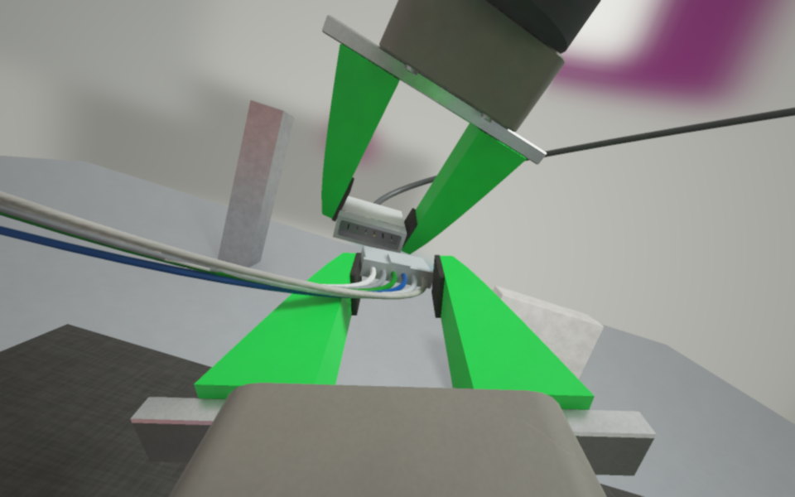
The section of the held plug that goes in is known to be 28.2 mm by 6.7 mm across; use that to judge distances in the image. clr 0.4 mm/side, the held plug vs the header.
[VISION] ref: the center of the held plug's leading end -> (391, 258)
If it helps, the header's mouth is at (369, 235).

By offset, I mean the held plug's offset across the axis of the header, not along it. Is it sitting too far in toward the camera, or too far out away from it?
Too far out away from it
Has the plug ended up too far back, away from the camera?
Yes
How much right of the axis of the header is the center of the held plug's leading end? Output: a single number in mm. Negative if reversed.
9.7
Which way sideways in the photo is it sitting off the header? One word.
right
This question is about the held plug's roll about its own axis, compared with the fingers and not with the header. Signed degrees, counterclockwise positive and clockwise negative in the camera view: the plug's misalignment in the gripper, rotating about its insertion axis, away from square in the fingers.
-14.1°
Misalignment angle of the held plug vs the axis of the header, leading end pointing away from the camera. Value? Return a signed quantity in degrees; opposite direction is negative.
3.4
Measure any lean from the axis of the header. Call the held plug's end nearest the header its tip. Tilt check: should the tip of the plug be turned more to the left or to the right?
right
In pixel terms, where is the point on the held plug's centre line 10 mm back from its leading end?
(395, 267)
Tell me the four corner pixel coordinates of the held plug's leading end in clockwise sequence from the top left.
(362, 245), (423, 257), (418, 271), (359, 259)
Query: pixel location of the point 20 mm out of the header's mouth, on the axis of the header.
(368, 252)
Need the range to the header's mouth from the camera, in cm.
14.9 cm
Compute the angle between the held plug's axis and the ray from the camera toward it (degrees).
22.5
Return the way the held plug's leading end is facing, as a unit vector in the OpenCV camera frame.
[-0.17, -0.32, 0.93]
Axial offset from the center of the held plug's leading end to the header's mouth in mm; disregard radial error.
8.2 mm
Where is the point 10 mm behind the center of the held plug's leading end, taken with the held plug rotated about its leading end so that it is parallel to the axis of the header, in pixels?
(392, 268)
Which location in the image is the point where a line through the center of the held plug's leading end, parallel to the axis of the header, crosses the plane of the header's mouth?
(391, 251)
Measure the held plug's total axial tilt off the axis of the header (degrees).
7.2
